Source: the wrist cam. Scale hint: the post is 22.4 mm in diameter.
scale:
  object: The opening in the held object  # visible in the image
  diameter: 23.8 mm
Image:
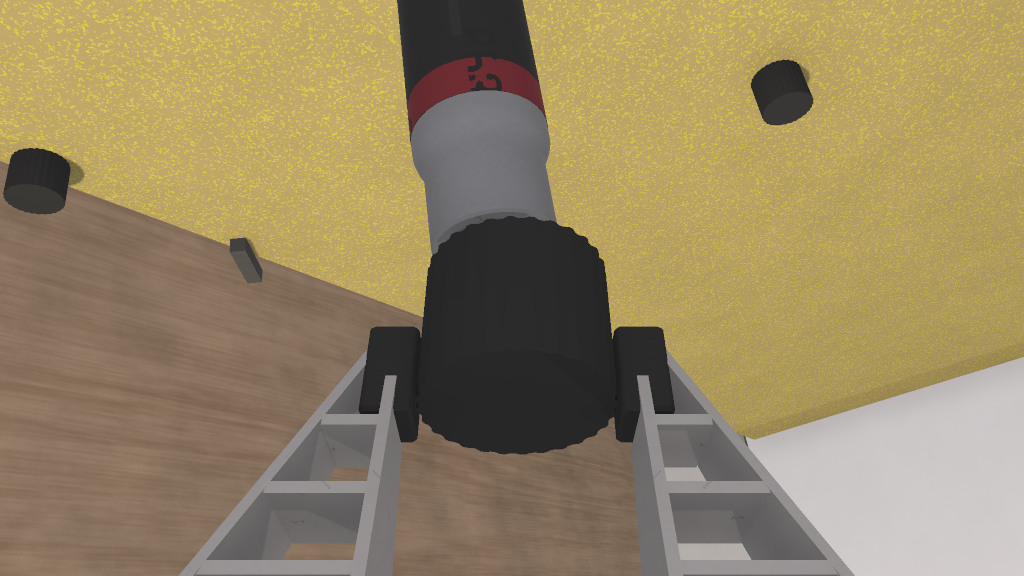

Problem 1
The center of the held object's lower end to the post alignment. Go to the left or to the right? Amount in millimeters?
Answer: Left, 2.7 mm
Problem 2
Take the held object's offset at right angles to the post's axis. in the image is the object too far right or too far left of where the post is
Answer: too far right
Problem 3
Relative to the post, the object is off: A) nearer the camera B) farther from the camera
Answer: A
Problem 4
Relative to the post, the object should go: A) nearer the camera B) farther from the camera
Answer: B
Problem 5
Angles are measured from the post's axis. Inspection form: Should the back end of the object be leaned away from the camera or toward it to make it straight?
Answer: The back end should be leaned 12.5° away from the camera.
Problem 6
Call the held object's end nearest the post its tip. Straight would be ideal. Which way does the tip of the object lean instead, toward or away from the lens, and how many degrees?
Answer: Away from the lens, 12.5°
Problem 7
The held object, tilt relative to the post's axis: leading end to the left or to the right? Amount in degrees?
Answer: Right, 7.0 degrees
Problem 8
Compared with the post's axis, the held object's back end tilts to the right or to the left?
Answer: Left
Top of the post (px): [495, 246]
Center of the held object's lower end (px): [516, 278]
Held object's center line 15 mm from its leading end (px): [516, 356]
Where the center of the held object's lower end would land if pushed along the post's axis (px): [508, 225]
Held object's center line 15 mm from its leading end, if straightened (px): [530, 365]
